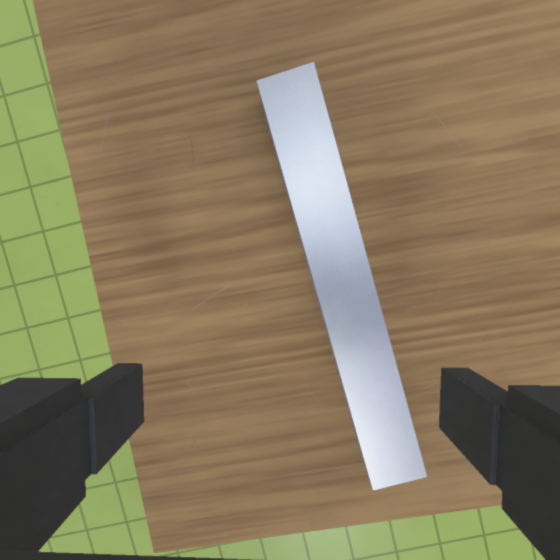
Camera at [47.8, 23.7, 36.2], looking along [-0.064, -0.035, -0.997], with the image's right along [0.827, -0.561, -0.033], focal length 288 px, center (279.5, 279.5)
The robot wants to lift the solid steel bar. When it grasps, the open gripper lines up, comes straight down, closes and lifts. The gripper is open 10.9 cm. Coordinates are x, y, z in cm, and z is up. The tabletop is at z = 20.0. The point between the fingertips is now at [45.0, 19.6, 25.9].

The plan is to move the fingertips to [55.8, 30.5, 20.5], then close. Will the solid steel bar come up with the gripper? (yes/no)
no

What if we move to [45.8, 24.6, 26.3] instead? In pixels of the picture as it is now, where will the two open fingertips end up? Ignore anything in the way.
[74, 273] and [386, 274]

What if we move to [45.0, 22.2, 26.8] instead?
[87, 343] and [411, 346]

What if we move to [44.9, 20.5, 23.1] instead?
[160, 352] and [393, 355]
